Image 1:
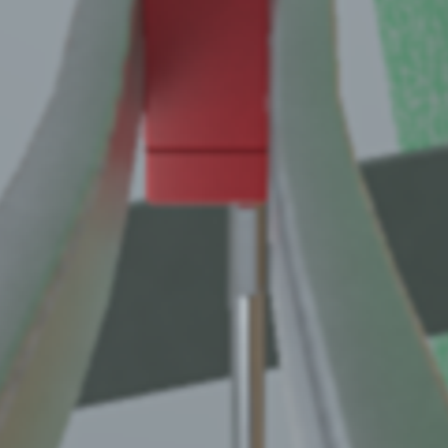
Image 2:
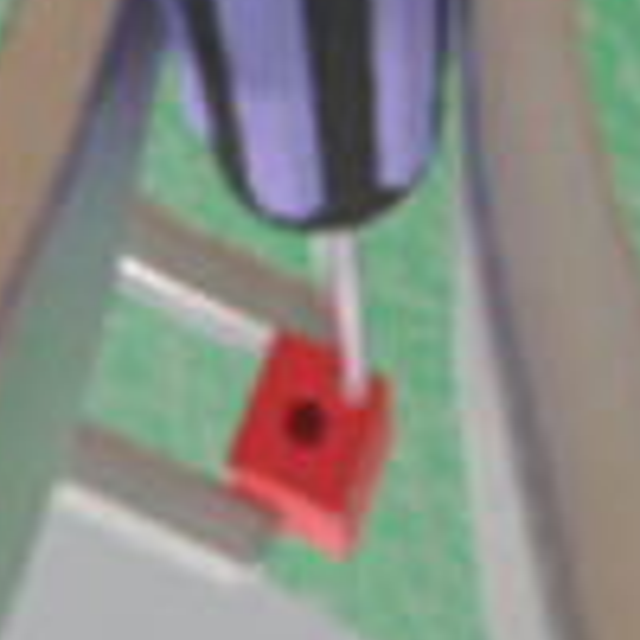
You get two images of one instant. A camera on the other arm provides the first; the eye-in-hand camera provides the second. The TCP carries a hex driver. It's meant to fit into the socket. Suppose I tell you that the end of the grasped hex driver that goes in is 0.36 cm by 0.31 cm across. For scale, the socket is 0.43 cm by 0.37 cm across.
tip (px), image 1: (246, 196)
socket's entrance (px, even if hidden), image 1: (211, 169)
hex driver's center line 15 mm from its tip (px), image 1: (247, 328)
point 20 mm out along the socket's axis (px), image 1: (213, 352)
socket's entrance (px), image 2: (306, 420)
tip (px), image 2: (352, 384)
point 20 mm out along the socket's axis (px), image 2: (293, 372)
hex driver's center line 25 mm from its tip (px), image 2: (346, 321)
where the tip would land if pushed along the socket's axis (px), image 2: (354, 396)
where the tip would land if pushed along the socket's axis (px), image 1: (246, 150)

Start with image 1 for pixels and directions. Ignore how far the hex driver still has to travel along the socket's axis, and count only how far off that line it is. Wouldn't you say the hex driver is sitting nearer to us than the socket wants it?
No

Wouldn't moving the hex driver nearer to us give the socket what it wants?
Yes

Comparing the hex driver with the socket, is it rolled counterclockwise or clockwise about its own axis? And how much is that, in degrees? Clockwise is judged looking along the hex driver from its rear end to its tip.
Unclear from this view: probably between 24.0° clockwise and 14.0° counterclockwise. I'd look again from closer, or from another side.

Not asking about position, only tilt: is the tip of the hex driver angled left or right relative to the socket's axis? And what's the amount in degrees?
0.1° left

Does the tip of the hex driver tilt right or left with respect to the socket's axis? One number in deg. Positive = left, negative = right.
0.1
